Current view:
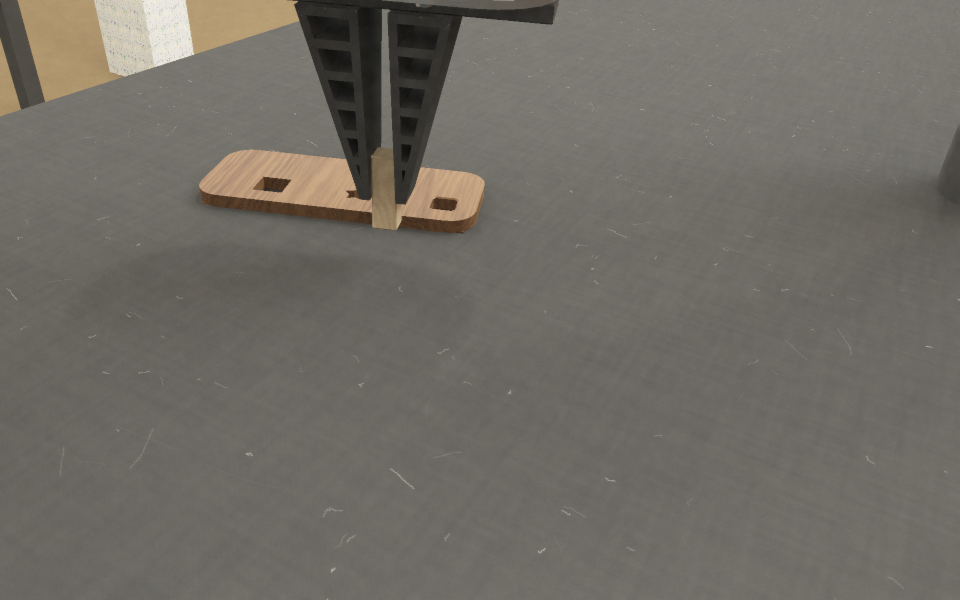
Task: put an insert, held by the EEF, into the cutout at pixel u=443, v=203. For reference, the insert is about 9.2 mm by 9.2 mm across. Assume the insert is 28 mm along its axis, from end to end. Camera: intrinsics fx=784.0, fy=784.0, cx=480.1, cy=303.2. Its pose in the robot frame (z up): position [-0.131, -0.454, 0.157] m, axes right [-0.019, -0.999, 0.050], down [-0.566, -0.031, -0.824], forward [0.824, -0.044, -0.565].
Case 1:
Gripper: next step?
Shift the insert 22.0 mm to the right and 37.1 mm further from the camera. Then guide it straight in.

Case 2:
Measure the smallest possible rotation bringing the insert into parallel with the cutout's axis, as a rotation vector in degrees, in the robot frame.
[0, -2, 0]

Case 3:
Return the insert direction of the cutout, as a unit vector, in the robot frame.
[0.00, 0.00, -1.00]

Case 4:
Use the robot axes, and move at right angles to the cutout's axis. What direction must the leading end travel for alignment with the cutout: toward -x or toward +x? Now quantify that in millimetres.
+x, 38.1 mm

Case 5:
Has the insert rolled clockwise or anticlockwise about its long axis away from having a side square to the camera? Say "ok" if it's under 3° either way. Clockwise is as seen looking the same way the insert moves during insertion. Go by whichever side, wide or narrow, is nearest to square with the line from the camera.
clockwise

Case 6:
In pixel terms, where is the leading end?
(387, 224)

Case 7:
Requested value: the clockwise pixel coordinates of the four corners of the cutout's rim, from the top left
(433, 196), (458, 199), (453, 210), (428, 207)

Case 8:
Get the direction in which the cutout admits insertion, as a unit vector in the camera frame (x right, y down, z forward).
[-0.05, 0.82, 0.56]

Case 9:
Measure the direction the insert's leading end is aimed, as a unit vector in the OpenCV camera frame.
[-0.06, 0.84, 0.54]

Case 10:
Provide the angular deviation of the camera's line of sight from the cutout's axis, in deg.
63°

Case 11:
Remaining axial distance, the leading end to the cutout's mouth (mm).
10.2 mm

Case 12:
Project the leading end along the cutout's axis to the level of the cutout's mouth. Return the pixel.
(387, 248)

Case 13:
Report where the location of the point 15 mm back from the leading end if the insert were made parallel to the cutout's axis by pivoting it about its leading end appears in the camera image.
(386, 187)
